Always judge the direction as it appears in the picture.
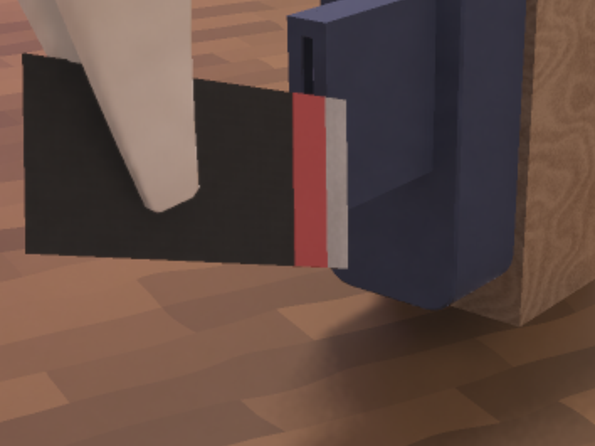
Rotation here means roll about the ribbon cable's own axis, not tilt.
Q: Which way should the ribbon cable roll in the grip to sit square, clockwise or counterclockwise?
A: Clockwise
